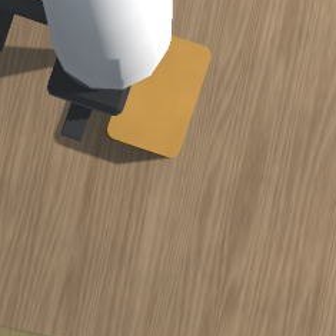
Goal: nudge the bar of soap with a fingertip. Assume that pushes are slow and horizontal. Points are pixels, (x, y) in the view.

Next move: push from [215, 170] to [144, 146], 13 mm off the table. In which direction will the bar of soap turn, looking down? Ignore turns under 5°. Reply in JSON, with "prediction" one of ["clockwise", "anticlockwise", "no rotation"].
{"prediction": "clockwise"}
